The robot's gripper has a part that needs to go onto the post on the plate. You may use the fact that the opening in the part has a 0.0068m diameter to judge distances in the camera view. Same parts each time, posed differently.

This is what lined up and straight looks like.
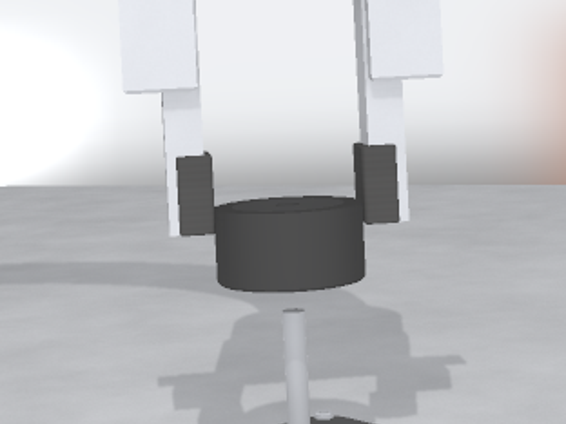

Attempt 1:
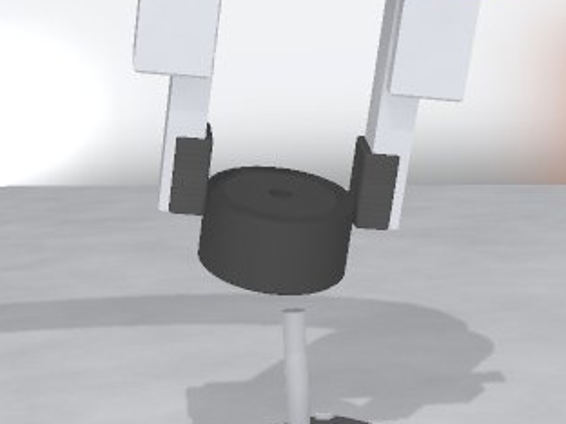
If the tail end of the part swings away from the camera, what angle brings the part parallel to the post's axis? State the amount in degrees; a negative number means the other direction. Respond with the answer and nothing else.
16
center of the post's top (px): [293, 310]
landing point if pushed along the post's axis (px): [273, 310]

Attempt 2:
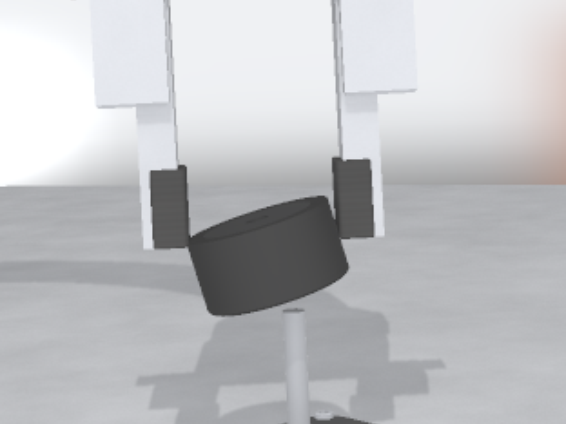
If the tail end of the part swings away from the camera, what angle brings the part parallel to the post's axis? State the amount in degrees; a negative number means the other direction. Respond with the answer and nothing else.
1
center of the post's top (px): [293, 310]
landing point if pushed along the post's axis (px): [280, 310]

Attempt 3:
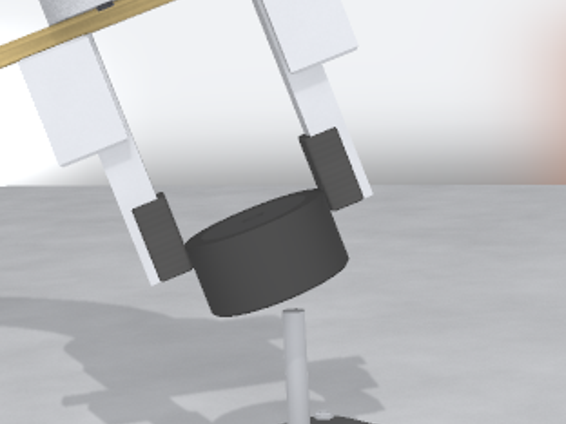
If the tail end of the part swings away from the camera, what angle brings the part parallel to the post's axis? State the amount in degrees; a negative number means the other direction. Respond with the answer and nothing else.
2
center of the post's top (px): [293, 310]
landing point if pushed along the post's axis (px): [282, 309]

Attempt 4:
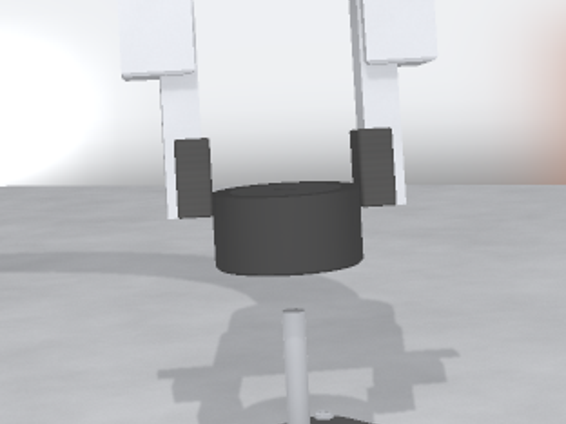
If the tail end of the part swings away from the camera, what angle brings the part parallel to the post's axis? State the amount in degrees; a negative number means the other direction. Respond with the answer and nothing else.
0
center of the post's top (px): [293, 310]
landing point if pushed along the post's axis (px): [292, 309]

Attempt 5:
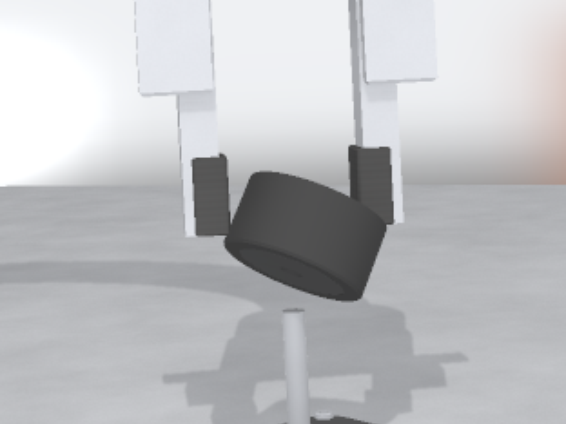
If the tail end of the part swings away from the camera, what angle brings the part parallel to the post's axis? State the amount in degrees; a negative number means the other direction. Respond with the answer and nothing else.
-22
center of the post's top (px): [293, 310]
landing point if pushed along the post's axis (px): [293, 310]

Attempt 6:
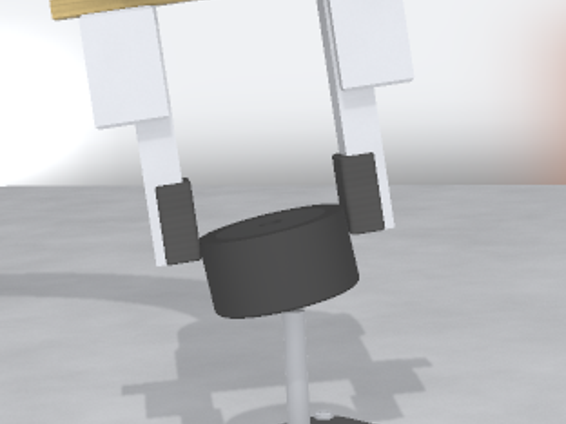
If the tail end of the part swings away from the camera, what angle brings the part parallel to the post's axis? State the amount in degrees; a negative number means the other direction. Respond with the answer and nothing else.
1
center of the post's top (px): [293, 310]
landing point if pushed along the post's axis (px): [288, 311]
